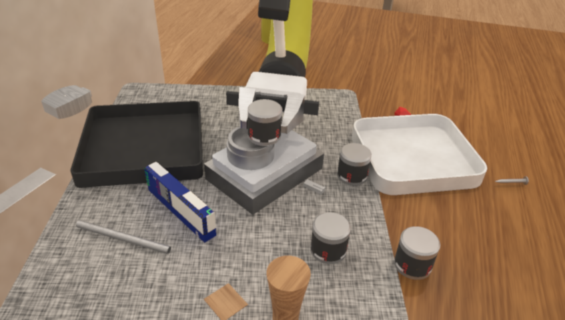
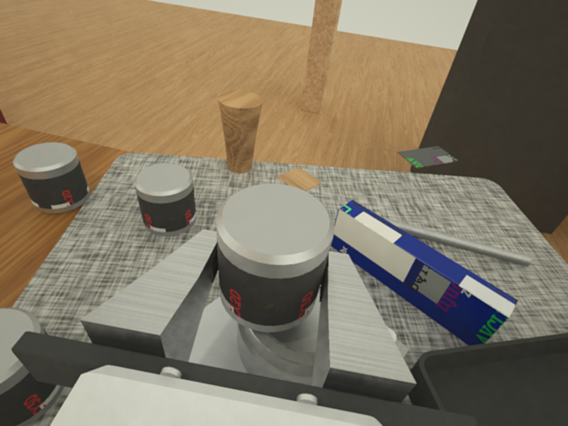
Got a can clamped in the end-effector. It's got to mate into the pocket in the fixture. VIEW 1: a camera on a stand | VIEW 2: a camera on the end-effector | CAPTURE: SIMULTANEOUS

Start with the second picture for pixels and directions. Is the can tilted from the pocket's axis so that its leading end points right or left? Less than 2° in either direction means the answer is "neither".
neither
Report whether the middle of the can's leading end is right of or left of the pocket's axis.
Left
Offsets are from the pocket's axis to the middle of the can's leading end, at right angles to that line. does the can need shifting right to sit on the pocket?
yes
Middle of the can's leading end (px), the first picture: [264, 137]
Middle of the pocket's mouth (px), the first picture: [250, 137]
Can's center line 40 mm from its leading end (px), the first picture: [264, 109]
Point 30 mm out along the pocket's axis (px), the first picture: [250, 116]
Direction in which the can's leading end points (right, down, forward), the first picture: [-0.04, 0.79, 0.61]
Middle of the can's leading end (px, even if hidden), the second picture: [268, 290]
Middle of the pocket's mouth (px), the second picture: [308, 301]
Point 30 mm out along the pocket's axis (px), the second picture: [319, 252]
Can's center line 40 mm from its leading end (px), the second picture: [276, 220]
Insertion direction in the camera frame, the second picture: [-0.10, 0.76, 0.64]
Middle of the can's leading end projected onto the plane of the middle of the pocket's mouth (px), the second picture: [268, 293]
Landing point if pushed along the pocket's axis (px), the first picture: [264, 138]
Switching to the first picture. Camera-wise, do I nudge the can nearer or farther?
farther
